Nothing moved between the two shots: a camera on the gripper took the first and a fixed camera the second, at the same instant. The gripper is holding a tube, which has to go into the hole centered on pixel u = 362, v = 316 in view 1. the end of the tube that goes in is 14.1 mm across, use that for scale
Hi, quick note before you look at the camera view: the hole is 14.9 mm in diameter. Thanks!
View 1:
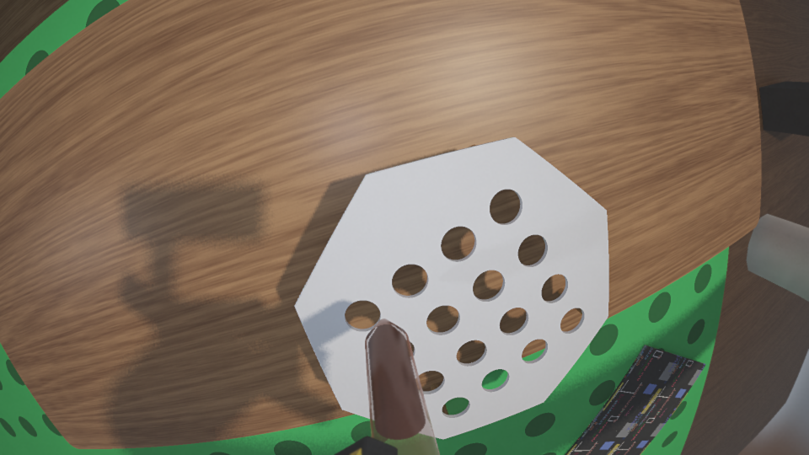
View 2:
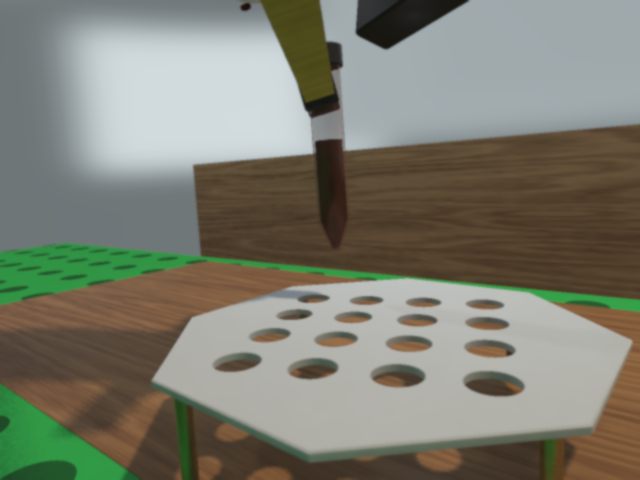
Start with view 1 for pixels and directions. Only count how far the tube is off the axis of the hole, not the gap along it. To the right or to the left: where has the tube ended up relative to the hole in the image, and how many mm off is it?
To the right, 7.5 mm

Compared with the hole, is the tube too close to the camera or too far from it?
Too close

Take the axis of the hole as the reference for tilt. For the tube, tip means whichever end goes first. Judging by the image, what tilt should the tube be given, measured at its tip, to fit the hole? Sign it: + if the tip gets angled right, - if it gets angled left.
-2°

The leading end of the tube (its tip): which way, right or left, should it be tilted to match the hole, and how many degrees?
Left, 2°

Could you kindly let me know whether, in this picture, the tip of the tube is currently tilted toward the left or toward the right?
The tip is tilted toward the right.
